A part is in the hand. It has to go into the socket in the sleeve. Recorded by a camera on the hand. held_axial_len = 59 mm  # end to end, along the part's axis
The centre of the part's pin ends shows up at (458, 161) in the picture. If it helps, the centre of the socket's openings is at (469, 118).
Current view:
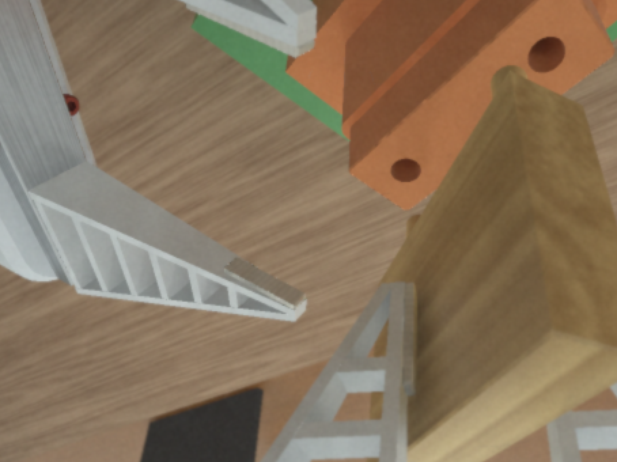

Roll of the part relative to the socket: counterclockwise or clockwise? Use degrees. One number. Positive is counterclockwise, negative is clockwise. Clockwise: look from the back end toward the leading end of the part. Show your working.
Across its leading end, its midline runs from (444, 156) to (471, 167)
Matched to the socket, that would run from (448, 152) to (468, 170)
So it's rolled about 21° counterclockwise
Answer: 21
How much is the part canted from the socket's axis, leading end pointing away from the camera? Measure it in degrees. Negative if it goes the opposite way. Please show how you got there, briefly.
Leading end at (458, 161)
50 mm back along its center line: (470, 380)
If it were straight, that would be at (488, 384)
The difference has a component of 6.3 px towards the camera
At about 2.75 px/mm, that's 6.3 / 2.75 = 2.3 mm
Its back end leans asin(2.3 / 50) = 3° that way, so its leading end points away from the camera
Answer: 3
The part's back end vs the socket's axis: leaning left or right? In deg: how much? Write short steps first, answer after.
Leading end at (458, 161)
50 mm back along its center line: (470, 380)
If it were straight, that would be at (488, 384)
The difference has a component of 16.9 px left
At about 6.61 px/mm, that's 16.9 / 6.61 = 2.6 mm
Its back end leans asin(2.6 / 50) = 3° that way, so its leading end points right
Answer: 3 degrees left
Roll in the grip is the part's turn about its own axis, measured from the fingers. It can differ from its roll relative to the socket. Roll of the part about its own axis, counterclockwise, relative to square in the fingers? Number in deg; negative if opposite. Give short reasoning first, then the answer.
Across its leading end, its midline runs from (444, 156) to (471, 167)
Square in the fingers, that would run from (443, 163) to (473, 160)
So it's rolled about 31° clockwise
Answer: -31
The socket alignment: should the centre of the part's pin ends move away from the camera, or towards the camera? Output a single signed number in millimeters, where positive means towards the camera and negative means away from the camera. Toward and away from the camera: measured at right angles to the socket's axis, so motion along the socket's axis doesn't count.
2.3
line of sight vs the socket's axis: 37 degrees
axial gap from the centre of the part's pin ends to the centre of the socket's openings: 9.7 mm
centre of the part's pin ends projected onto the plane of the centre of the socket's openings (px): (454, 131)
